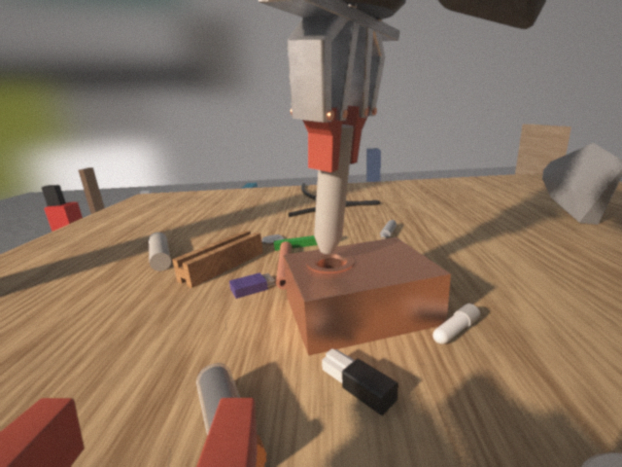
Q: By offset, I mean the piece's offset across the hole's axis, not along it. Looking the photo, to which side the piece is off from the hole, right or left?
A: Left
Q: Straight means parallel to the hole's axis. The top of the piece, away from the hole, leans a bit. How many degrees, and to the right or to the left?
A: 6.6° to the right
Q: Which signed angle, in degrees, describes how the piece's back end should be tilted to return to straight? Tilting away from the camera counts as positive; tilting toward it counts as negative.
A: +4.0°
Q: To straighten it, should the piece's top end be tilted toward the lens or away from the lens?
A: Away from the lens, 4.0 degrees.
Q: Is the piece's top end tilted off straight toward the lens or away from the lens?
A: Toward the lens, 4.0 degrees.
